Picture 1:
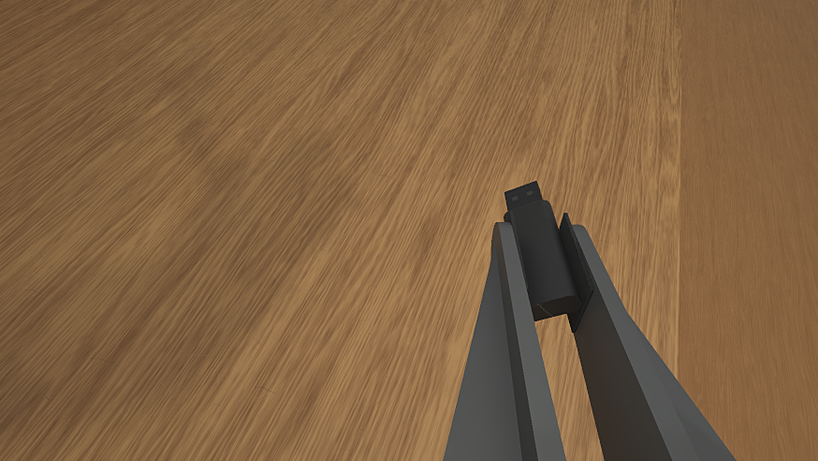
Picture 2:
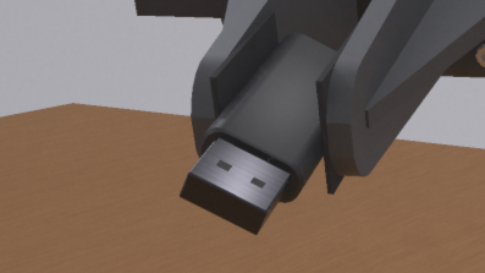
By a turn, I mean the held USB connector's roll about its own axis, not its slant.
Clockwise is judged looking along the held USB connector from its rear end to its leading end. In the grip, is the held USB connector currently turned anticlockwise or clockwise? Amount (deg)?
Anticlockwise, 28°
